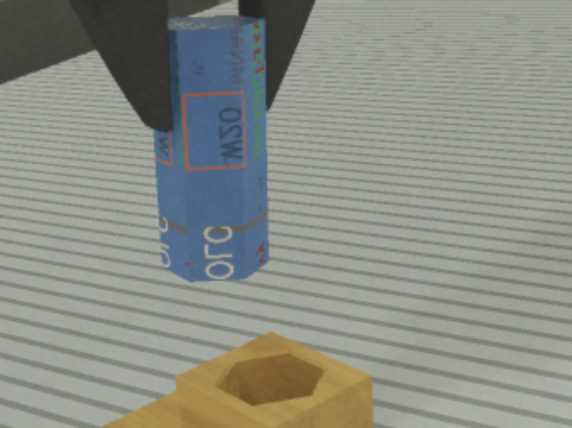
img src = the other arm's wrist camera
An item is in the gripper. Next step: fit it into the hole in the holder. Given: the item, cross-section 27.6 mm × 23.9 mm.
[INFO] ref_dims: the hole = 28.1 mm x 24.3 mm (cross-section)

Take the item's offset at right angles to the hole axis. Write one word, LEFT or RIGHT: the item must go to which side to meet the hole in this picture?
RIGHT

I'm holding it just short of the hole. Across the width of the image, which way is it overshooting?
To the left.

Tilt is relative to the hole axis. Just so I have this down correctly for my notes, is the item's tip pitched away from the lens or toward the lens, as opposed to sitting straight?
Toward

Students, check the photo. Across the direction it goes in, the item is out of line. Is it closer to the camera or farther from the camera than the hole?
Farther

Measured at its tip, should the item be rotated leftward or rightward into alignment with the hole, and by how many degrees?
Rightward, 4°

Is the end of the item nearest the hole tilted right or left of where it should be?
left

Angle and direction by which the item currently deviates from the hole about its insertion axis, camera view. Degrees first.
6° clockwise

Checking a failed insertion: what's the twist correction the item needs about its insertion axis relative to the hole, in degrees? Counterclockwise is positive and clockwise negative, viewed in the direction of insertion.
6°

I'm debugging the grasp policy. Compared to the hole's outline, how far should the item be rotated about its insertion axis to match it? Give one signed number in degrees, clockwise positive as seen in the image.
-6°
